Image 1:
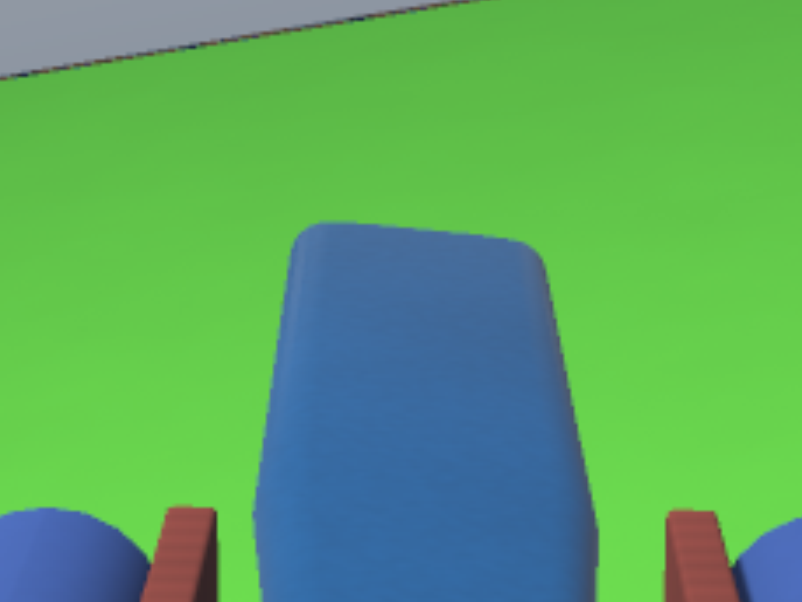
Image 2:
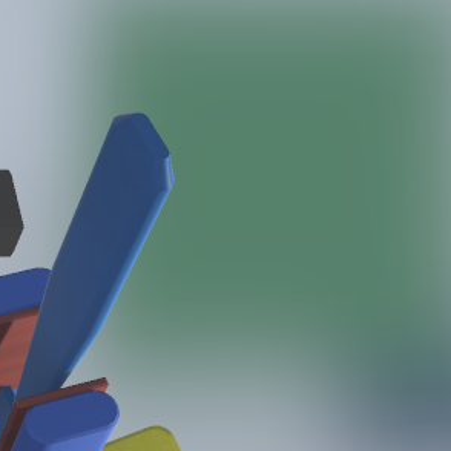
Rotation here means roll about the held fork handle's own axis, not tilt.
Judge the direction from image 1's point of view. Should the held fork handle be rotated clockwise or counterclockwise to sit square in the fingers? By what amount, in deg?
Counterclockwise, 5°
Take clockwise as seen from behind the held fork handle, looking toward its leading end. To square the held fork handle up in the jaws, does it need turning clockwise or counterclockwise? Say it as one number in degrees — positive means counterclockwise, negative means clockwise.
+5
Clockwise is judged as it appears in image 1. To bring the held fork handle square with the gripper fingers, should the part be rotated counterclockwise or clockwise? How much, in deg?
Counterclockwise, 5°
